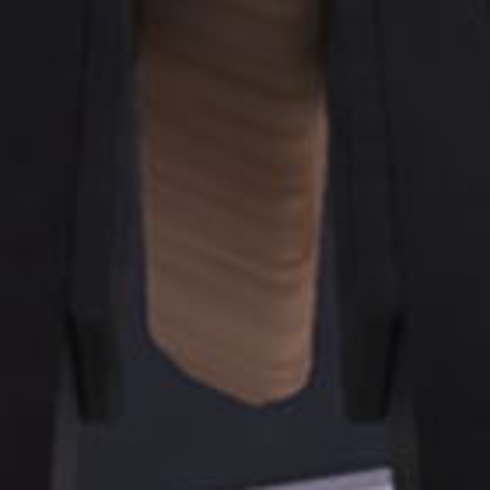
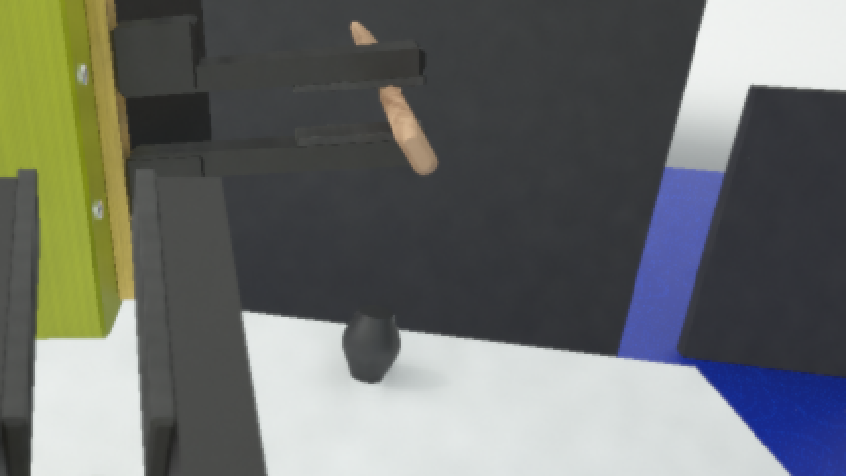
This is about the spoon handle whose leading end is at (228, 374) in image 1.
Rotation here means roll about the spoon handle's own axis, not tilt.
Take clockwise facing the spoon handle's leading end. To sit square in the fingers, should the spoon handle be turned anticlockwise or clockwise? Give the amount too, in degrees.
clockwise, 27°
